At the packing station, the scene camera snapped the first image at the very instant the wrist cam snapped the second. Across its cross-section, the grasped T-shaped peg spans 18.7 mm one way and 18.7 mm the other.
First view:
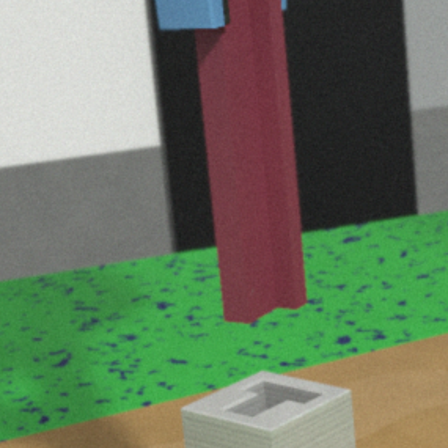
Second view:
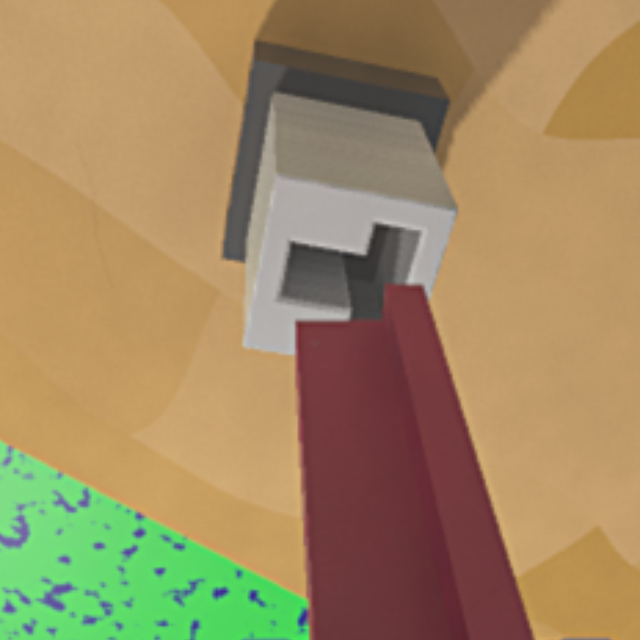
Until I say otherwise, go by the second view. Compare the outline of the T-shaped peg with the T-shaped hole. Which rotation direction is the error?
Counterclockwise
